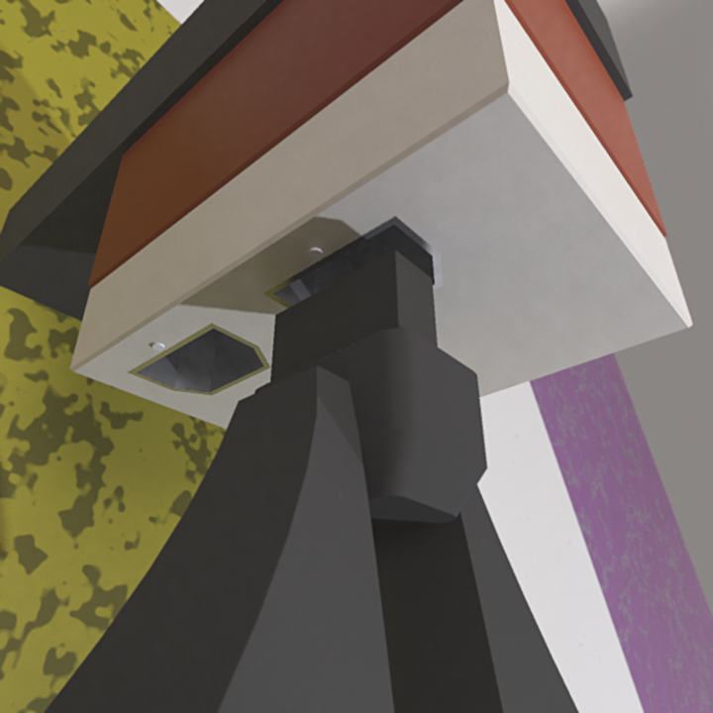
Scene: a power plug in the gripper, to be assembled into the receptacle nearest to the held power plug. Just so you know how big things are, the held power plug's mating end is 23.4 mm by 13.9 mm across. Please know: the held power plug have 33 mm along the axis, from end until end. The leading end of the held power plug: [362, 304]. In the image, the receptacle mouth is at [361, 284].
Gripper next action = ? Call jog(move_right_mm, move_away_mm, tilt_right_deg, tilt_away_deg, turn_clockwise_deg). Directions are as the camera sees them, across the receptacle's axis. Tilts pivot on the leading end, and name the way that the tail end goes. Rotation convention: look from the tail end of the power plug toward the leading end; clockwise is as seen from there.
jog(-0.1, -0.2, 0, 0, 0)
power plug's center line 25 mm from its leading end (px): [363, 463]
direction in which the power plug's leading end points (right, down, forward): [0.00, -0.87, 0.50]
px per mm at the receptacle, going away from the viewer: 3.9
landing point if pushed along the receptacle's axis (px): [362, 285]
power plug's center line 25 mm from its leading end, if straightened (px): [363, 463]
